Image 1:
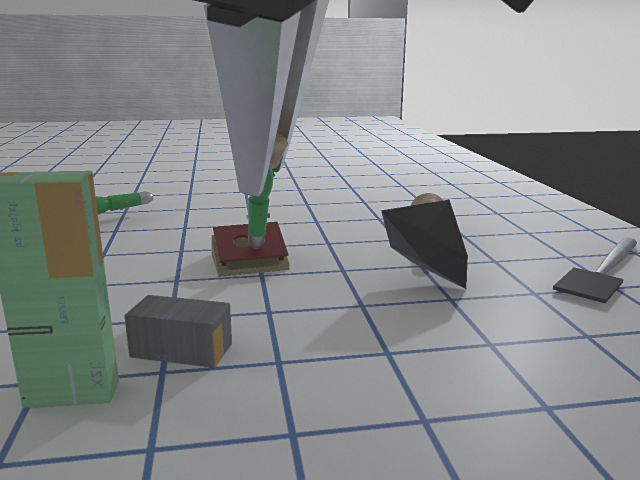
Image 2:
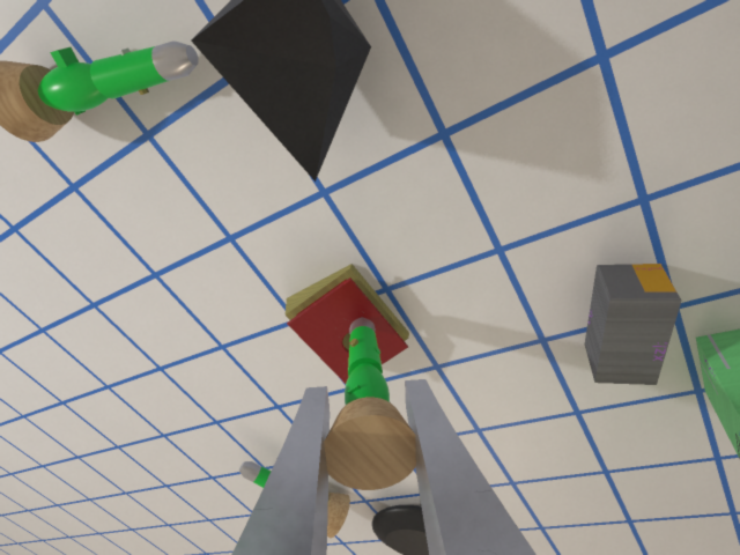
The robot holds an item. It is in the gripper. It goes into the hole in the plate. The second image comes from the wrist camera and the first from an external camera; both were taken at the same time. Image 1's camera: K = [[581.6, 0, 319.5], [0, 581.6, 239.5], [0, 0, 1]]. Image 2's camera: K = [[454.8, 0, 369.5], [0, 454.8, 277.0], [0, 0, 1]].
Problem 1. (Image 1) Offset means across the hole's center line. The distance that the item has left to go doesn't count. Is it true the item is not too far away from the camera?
Yes
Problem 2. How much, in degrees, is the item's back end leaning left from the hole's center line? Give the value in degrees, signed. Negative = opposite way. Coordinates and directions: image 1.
-1
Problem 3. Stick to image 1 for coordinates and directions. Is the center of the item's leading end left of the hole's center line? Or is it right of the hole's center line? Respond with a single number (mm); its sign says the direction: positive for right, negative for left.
+8.5
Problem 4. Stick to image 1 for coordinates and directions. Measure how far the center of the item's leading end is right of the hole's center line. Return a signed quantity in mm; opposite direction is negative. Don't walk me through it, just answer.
+8.5
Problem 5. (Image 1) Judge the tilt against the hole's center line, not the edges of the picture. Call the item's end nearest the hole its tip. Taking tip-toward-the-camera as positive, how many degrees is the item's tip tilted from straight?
2 degrees
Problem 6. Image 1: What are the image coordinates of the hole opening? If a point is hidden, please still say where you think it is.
x=243, y=240
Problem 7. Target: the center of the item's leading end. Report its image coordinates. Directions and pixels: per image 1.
x=256, y=246
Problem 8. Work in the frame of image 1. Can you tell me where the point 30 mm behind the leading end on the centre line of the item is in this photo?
x=258, y=207
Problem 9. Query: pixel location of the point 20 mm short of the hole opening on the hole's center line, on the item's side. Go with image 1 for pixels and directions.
x=243, y=216
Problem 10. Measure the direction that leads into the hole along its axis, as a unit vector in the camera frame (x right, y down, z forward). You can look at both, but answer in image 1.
[-0.10, 0.77, 0.62]
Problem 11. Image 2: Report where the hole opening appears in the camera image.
x=356, y=342
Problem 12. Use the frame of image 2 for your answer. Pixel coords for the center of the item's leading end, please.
x=362, y=323
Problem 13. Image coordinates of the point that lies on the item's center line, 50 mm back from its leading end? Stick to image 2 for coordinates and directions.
x=367, y=396
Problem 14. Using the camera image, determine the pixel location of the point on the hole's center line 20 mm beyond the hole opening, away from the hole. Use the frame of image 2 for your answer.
x=359, y=368
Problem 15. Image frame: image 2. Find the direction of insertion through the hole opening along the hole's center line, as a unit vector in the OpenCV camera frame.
[-0.10, -0.41, 0.91]
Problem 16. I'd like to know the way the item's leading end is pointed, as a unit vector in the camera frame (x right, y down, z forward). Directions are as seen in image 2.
[-0.05, -0.41, 0.91]
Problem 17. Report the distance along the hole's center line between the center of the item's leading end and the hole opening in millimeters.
1.5 mm
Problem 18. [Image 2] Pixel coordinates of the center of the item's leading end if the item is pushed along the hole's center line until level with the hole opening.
x=361, y=322
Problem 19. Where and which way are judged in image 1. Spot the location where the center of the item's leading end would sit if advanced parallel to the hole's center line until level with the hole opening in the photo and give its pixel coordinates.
x=255, y=247
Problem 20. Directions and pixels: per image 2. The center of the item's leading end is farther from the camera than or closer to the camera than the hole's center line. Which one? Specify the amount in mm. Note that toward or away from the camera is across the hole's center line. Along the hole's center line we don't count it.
closer, 10.3 mm
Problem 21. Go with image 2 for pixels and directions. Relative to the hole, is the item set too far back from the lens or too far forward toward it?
Too far forward toward the lens, 10.3 mm.
